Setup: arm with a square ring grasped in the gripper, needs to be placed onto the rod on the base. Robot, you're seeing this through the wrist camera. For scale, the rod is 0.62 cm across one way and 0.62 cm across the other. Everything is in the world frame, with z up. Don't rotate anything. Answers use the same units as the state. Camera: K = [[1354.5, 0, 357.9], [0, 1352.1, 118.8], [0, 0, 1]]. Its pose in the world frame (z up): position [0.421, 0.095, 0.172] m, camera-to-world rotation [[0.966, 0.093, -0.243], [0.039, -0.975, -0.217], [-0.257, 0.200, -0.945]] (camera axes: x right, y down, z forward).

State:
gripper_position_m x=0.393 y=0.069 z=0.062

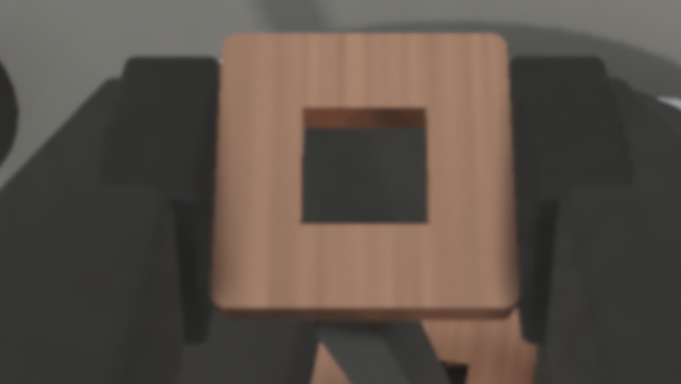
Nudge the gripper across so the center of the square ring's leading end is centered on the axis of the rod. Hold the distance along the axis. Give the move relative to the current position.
x=0.000 y=-0.007 z=0.005
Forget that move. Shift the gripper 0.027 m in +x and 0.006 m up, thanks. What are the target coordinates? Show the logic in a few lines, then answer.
Now at x=0.393 y=0.069 z=0.062
Move by x=0.027 y=0.000 z=0.006
x: 0.393 + 0.027 = 0.420
y: 0.069 + 0.000 = 0.069
z: 0.062 + 0.006 = 0.068
Final answer: x=0.420 y=0.069 z=0.068
